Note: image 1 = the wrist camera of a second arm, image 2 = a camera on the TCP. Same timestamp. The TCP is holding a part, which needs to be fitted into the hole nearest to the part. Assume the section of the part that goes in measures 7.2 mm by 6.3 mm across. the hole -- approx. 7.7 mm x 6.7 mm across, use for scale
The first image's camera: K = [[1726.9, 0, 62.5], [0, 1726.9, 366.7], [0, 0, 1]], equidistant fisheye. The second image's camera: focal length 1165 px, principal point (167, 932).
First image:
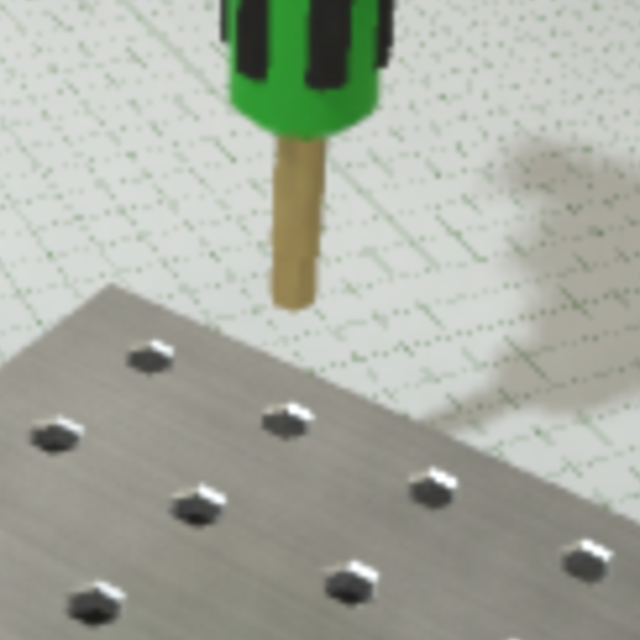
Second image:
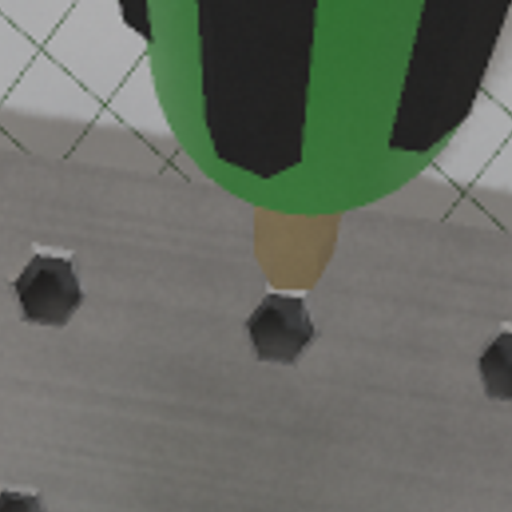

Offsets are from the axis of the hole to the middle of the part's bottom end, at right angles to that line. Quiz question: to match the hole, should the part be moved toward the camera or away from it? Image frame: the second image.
Away from it
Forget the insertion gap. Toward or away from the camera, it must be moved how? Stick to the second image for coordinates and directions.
Away from the camera
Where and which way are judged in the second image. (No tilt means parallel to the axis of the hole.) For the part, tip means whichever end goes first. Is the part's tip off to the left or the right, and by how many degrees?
The right, 2°
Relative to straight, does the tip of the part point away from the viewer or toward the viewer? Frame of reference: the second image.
away
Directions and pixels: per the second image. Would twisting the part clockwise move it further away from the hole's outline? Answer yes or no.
No
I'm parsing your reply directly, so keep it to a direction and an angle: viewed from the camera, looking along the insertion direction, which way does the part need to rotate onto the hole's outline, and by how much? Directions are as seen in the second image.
clockwise 9°
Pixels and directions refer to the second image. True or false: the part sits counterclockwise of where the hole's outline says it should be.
True.
